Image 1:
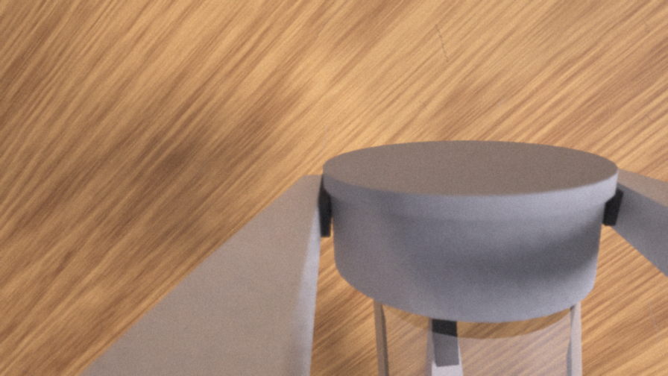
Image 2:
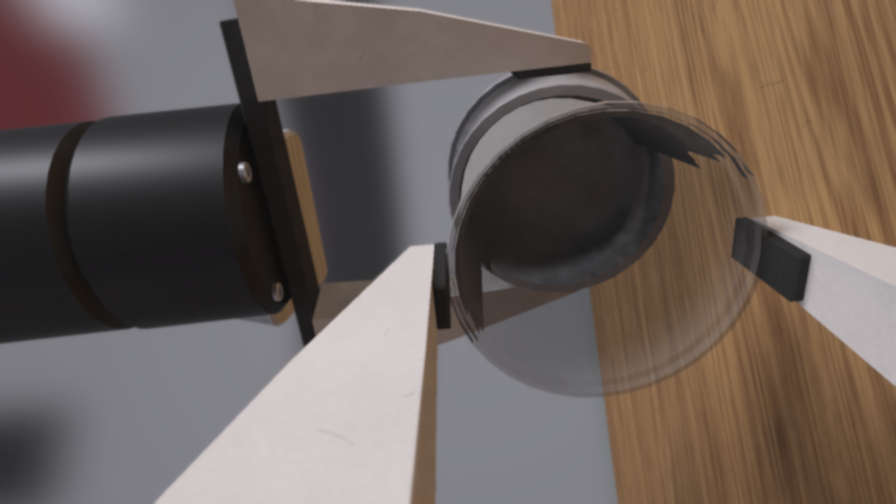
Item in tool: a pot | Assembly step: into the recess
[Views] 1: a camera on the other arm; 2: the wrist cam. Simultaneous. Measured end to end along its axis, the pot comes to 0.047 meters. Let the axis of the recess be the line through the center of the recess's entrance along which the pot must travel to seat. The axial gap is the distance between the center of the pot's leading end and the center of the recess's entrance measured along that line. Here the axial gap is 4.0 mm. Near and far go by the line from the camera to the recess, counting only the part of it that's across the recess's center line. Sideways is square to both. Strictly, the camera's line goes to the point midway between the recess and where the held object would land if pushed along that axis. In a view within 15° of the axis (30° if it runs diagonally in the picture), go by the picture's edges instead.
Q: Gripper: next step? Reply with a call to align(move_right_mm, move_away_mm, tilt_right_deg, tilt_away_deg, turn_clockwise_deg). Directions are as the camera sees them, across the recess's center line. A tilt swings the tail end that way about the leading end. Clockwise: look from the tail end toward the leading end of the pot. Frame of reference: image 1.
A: align(-3.5, 1.0, -4, -6, 0)
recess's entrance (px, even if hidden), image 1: [453, 254]
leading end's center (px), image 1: [467, 272]
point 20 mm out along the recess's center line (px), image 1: [451, 325]
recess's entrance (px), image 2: [559, 198]
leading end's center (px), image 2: [553, 193]
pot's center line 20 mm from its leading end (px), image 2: [570, 217]
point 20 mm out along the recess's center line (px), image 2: [569, 230]
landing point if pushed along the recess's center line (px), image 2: [552, 187]
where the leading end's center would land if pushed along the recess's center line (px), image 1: [467, 257]
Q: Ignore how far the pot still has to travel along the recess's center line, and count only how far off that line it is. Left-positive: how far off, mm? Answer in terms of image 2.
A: 1.0 mm
